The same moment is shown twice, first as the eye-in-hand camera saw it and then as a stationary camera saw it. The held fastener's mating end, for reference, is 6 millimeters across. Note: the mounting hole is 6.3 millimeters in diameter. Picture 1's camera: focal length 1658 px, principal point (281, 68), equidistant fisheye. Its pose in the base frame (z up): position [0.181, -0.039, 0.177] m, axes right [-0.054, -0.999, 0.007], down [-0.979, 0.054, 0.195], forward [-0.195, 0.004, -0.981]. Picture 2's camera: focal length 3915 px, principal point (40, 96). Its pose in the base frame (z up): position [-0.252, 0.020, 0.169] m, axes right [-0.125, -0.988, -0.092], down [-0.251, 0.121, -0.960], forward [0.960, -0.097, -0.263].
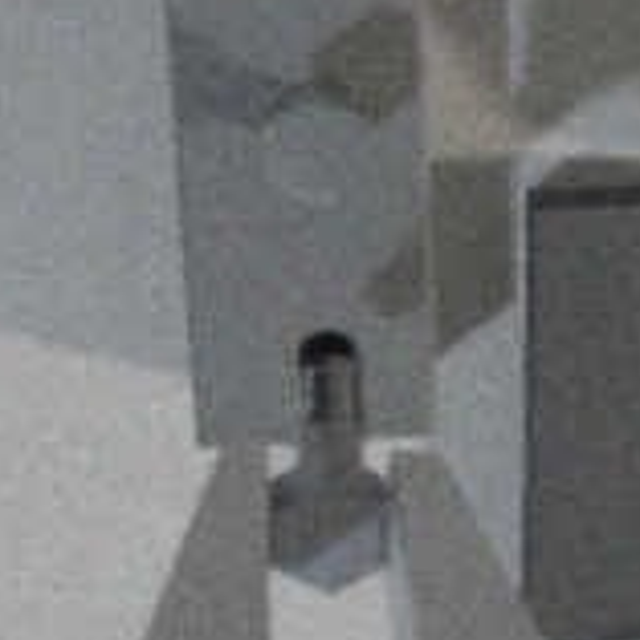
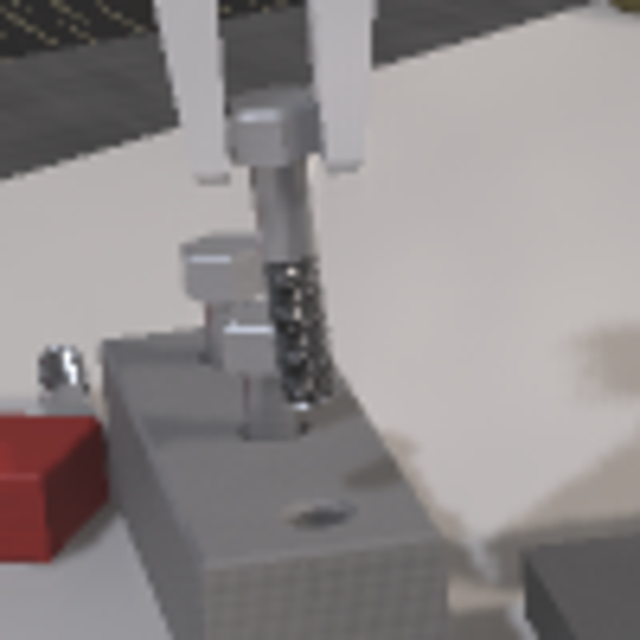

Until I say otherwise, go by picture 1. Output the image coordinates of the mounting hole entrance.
(327, 361)
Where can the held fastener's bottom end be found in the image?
(333, 384)
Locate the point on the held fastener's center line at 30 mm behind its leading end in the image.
(327, 528)
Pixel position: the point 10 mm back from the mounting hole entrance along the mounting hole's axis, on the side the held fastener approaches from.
(330, 398)
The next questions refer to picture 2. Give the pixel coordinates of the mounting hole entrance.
(318, 512)
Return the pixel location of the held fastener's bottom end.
(308, 397)
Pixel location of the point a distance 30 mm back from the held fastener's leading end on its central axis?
(271, 118)
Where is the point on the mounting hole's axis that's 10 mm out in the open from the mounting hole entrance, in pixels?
(311, 421)
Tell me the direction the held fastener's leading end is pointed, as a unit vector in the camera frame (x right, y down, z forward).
[0.14, 0.95, 0.27]
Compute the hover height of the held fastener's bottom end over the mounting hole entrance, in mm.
11.7 mm
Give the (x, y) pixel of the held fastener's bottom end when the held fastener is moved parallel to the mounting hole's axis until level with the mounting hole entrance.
(316, 504)
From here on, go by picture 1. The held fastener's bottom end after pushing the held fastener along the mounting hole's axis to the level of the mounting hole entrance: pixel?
(329, 340)
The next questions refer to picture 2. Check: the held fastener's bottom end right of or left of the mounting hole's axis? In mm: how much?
left, 0.1 mm
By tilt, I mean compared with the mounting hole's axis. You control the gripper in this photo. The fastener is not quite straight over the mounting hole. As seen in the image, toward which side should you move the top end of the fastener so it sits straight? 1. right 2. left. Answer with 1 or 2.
1
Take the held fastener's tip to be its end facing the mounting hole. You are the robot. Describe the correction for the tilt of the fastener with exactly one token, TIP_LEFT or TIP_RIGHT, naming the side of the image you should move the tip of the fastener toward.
TIP_LEFT
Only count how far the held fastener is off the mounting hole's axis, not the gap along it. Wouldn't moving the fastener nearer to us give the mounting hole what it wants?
Yes
